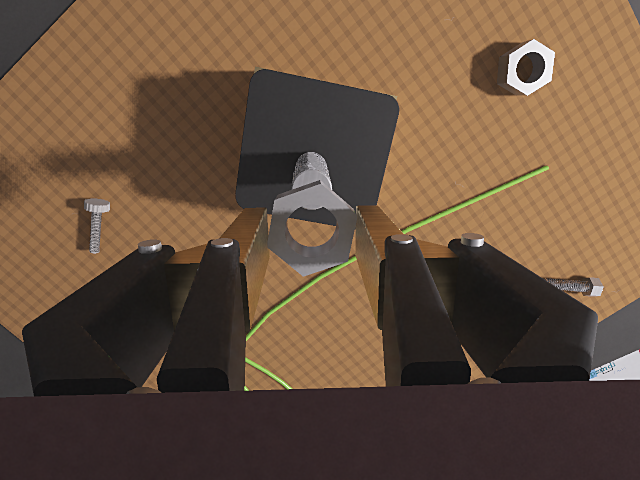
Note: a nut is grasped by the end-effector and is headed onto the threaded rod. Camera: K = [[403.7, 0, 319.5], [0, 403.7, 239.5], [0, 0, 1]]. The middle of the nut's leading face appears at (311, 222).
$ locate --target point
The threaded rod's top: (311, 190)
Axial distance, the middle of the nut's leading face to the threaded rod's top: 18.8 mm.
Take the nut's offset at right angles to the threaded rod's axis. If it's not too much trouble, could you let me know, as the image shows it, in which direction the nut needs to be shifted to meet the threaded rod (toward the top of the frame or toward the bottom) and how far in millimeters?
Toward the top of the frame, 7 mm

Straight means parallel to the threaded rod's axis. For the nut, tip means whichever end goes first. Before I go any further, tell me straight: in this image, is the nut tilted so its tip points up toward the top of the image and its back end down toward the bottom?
No

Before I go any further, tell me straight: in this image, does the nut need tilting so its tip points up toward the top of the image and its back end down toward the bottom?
Yes
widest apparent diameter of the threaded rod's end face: 38 px
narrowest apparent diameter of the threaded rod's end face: 38 px
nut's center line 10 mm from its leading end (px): (311, 229)
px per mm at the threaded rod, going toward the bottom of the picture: 2.6
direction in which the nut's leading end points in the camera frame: [-0.02, -0.23, 0.97]
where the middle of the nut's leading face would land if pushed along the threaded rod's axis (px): (311, 208)
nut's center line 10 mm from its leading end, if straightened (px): (312, 231)
